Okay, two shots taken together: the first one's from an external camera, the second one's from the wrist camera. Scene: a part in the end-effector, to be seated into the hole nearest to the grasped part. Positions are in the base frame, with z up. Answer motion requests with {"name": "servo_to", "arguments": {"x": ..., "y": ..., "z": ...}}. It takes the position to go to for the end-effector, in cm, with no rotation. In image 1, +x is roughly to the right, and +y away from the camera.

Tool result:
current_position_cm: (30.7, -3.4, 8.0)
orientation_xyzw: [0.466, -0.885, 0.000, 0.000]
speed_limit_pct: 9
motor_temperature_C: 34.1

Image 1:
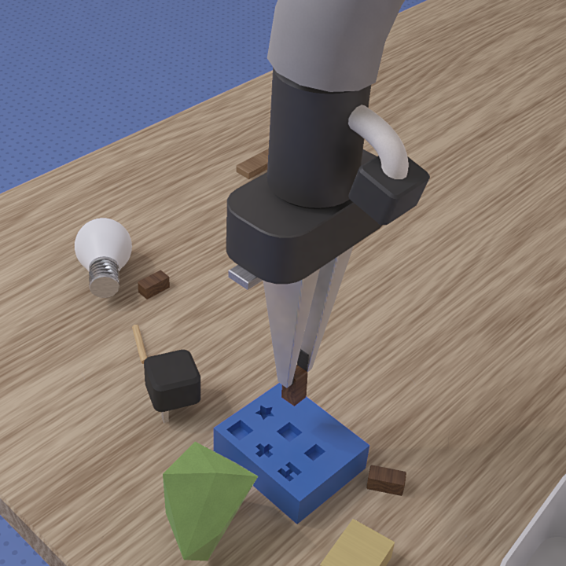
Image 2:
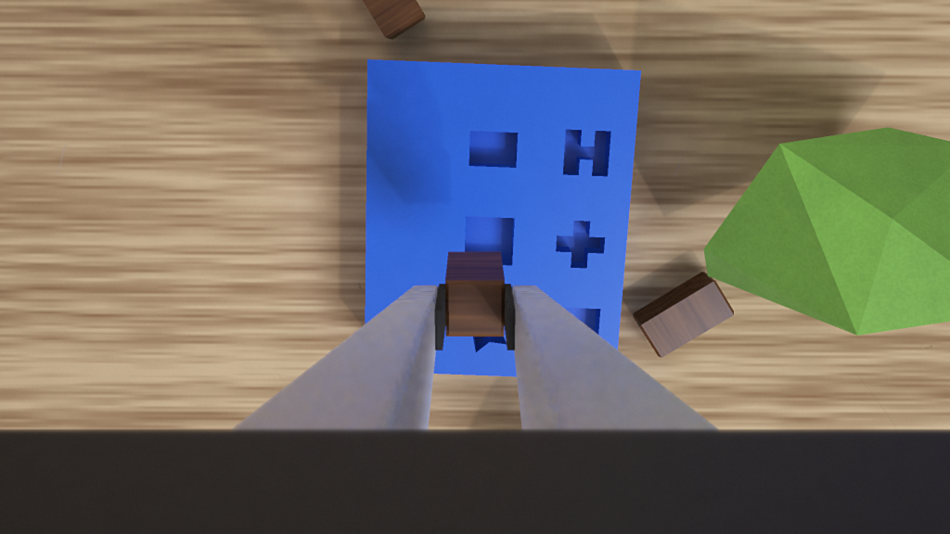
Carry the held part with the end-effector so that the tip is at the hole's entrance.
{"name": "servo_to", "arguments": {"x": 30.6, "y": -3.9, "z": 4.8}}
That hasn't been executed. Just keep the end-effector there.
{"name": "servo_to", "arguments": {"x": 30.7, "y": -3.4, "z": 8.0}}
